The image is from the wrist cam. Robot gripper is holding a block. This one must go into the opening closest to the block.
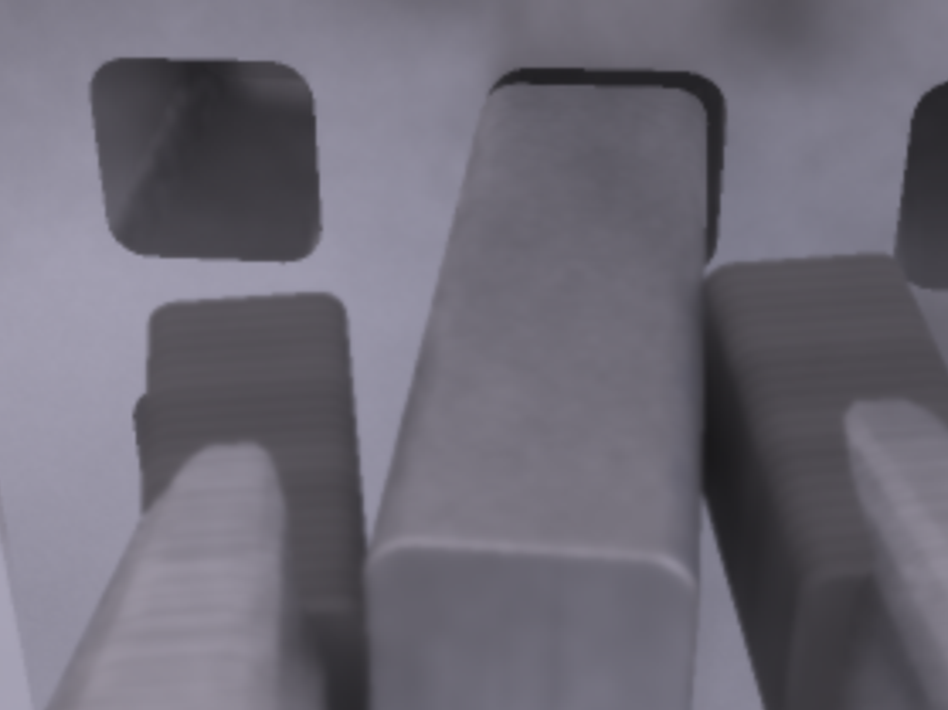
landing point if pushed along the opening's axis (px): [592, 174]
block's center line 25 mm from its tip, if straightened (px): [563, 394]
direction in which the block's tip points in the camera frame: [0.17, -0.53, 0.83]
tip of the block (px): [590, 188]
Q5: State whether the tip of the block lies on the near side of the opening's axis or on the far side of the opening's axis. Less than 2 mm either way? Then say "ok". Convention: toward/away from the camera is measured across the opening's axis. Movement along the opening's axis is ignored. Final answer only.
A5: ok
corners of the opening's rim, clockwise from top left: [485, 66], [730, 72], [714, 280], [486, 271]
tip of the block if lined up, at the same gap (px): [601, 189]
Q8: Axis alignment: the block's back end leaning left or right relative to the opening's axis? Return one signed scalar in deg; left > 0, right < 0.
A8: 0
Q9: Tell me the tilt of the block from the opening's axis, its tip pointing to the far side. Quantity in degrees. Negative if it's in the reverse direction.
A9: 4
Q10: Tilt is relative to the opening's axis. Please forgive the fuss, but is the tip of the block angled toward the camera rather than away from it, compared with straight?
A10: No
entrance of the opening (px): [603, 176]
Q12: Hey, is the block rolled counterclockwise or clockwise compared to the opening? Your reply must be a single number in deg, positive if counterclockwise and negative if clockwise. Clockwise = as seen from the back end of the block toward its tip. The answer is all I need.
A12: 0
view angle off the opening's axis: 29°
